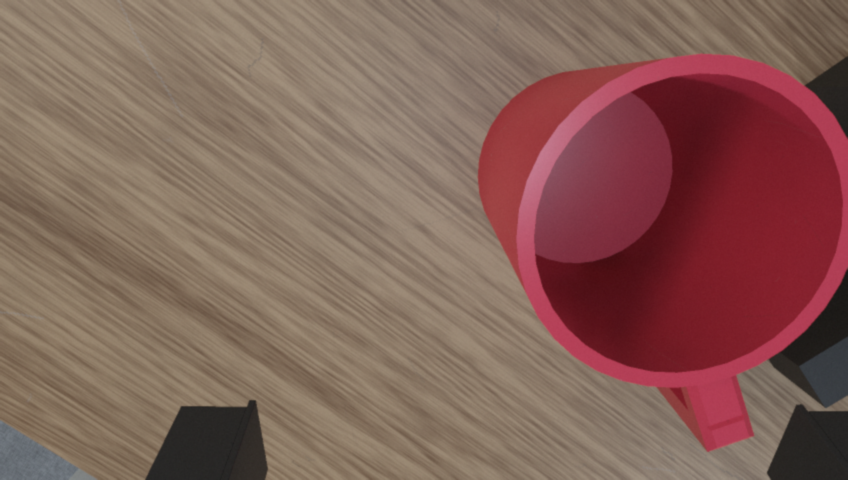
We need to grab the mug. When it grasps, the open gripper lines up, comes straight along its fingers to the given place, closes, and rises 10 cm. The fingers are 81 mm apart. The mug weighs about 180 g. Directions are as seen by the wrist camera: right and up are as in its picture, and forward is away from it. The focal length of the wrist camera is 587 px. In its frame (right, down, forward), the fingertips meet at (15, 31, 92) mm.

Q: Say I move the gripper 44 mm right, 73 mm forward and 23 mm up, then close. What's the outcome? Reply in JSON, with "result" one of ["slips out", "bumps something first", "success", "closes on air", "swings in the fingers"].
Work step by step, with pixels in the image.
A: Open fingertips: (492, 267) and (780, 270)
Their height above the table: 43 mm
Way in: clear.
The fingers overlap it by 45 mm from their tips.
Width at the pads: 61 mm
Once gripped, the pads press on it about 10° from head-on.
Weight: about 180 g
Center of mass: (618, 212)
The pads can hold that.
Answer: {"result": "success"}

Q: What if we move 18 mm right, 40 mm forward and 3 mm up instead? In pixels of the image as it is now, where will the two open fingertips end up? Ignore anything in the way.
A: (393, 363) and (753, 366)

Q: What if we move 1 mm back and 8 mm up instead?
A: (261, 385) and (783, 389)

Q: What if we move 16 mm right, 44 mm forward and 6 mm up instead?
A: (383, 345) and (733, 348)
